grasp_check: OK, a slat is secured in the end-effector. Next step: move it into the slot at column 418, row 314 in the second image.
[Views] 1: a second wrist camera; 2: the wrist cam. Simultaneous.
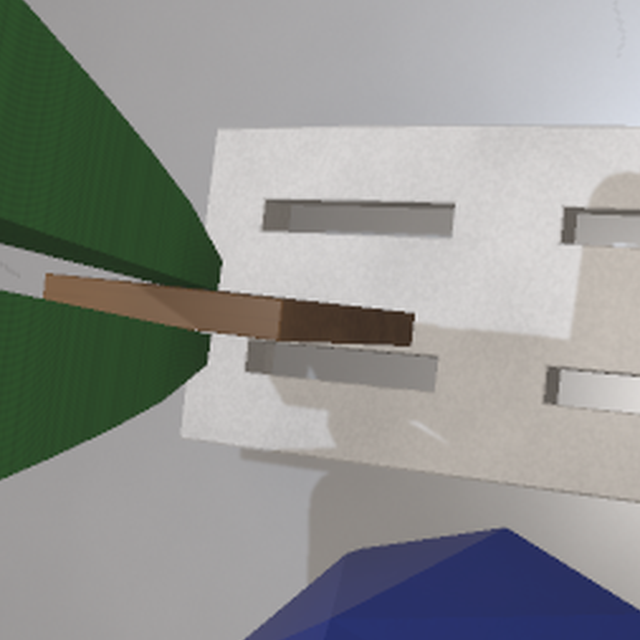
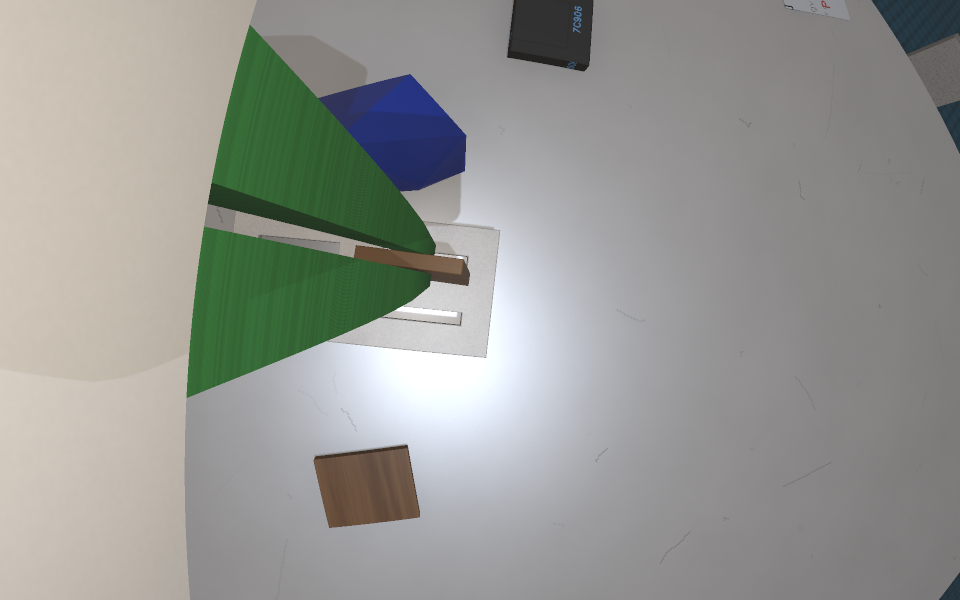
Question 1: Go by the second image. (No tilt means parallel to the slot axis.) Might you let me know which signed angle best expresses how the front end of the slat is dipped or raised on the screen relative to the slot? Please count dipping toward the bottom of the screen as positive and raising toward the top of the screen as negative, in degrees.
+5°

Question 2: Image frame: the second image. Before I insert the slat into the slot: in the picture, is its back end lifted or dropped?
Lifted

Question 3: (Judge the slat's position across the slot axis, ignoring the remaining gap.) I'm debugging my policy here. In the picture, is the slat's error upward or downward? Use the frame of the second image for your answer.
Upward

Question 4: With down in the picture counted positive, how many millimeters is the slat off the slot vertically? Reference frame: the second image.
-15.4 mm

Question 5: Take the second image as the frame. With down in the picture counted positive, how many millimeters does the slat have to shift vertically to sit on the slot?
15.4 mm

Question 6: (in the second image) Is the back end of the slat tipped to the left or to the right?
left

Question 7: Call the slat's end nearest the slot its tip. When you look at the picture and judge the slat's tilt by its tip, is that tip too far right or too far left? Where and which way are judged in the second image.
The tip is too far right.

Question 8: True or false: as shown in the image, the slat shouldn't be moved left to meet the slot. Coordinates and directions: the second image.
False

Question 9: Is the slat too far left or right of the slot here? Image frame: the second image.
right

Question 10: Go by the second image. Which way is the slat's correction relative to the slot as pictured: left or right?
Left

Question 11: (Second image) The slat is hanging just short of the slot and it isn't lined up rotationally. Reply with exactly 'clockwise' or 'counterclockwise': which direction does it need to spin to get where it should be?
counterclockwise

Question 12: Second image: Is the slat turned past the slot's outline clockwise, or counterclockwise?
clockwise
